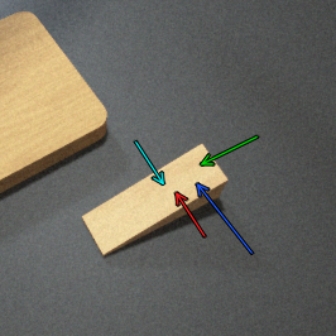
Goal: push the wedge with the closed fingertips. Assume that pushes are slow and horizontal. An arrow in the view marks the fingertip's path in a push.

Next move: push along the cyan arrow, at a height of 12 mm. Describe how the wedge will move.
It slides along with almost no turn.
